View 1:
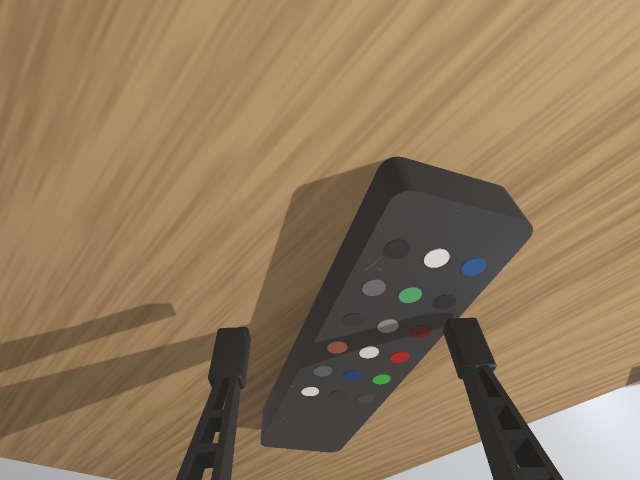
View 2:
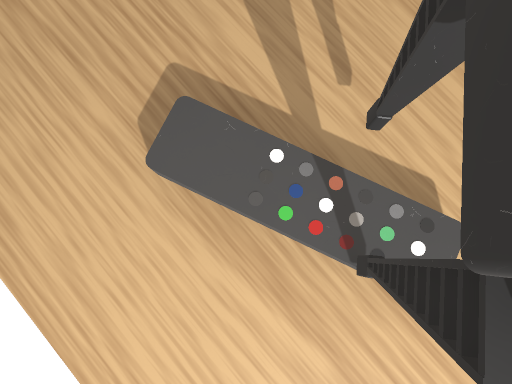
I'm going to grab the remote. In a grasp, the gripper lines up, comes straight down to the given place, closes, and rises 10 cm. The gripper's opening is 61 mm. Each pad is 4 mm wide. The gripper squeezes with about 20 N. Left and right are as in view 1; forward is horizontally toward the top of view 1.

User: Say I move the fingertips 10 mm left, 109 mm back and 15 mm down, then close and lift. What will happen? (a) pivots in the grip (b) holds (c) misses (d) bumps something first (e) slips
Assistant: e

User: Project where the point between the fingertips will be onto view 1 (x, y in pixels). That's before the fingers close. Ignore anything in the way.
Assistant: (316, 429)

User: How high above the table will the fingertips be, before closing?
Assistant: 5 mm
